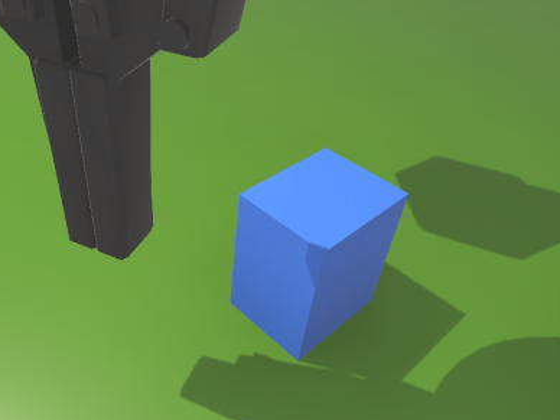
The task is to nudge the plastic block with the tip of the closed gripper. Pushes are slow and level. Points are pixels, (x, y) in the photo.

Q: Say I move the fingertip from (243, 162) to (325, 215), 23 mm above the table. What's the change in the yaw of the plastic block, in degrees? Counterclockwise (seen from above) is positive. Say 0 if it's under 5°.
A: -29
